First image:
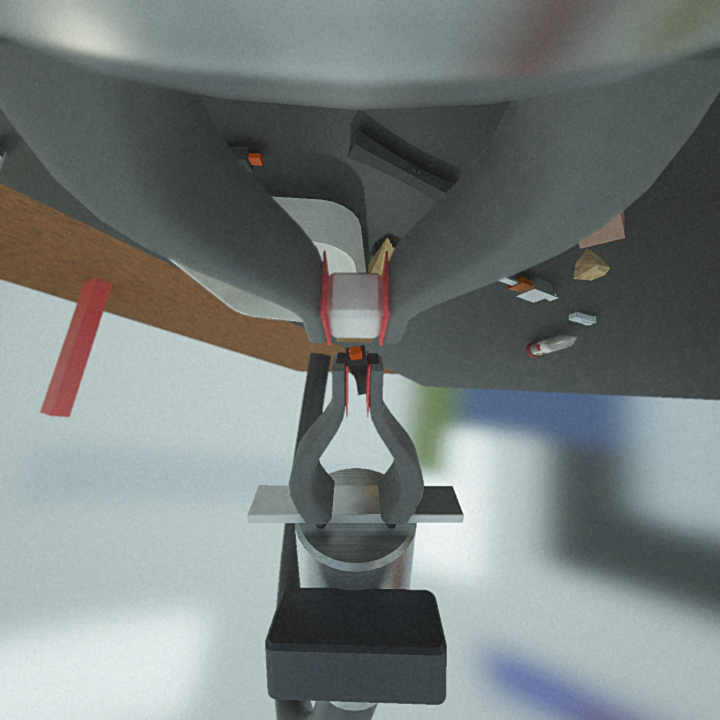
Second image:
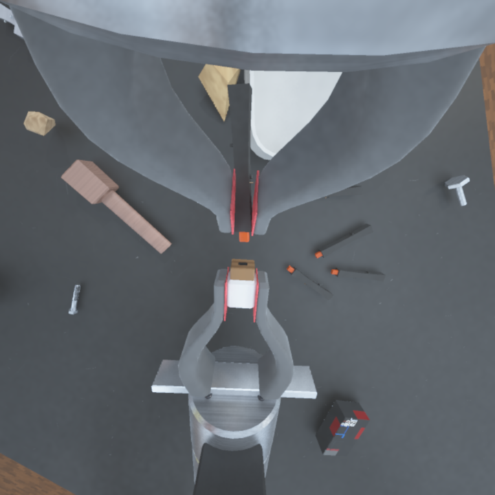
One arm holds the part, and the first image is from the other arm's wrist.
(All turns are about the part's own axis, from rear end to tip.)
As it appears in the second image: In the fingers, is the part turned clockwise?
Yes
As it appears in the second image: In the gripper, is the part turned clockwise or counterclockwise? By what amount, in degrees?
Clockwise, 8.3°
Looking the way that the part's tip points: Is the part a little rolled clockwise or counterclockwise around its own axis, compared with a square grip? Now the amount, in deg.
Clockwise, 8.3°
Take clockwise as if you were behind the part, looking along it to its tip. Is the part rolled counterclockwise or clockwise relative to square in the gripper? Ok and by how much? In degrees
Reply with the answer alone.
Clockwise, 8.3°
